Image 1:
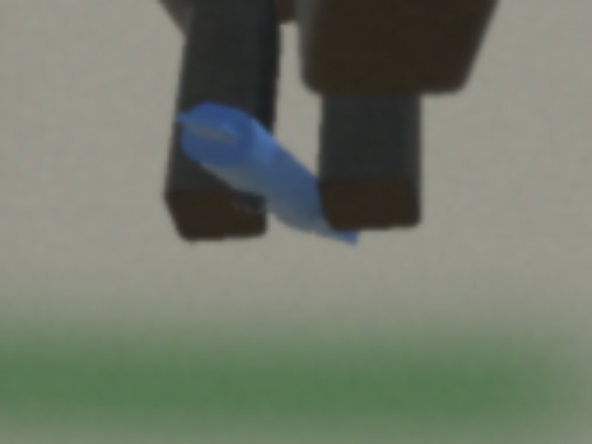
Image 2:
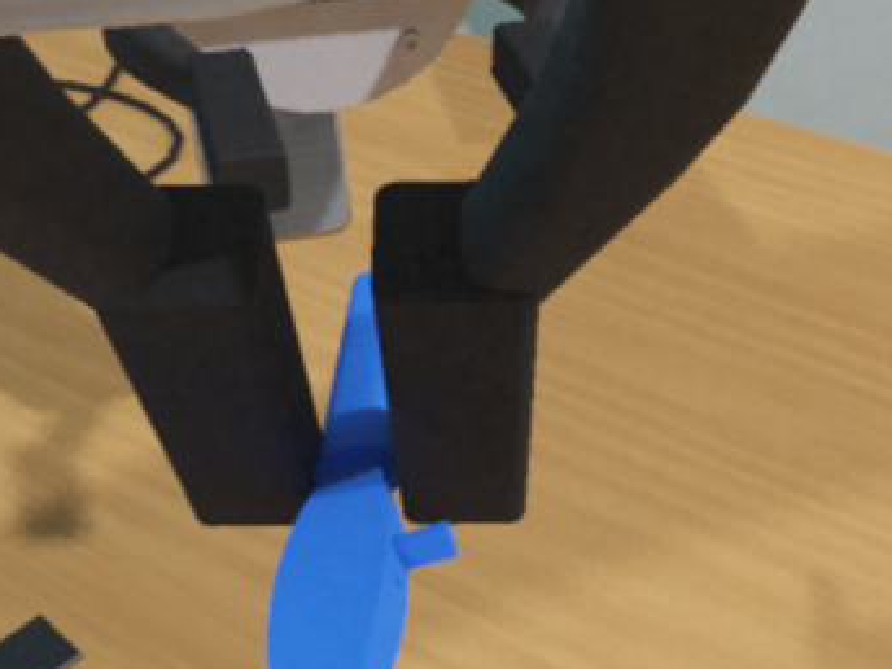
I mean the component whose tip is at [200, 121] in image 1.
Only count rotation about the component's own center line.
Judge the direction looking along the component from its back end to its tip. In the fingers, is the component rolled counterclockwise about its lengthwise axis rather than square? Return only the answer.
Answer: Yes
